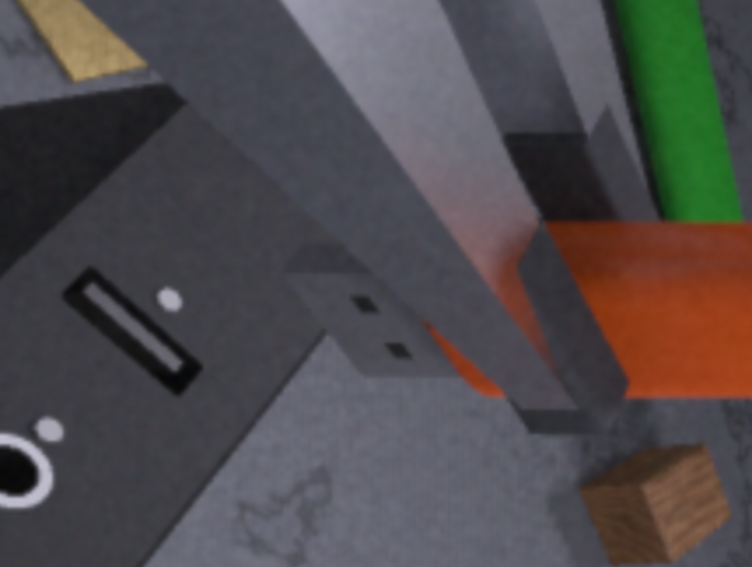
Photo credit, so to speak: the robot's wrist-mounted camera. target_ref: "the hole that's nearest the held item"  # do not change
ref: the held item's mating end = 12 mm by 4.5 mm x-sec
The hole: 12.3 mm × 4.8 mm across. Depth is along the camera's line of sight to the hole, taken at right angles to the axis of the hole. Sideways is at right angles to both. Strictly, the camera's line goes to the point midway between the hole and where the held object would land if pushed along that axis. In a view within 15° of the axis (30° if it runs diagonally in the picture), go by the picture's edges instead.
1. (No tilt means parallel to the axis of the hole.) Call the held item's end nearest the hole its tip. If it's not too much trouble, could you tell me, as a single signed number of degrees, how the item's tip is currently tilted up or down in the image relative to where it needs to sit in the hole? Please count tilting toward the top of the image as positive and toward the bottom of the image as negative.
+5°
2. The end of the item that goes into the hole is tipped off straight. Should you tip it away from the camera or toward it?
away
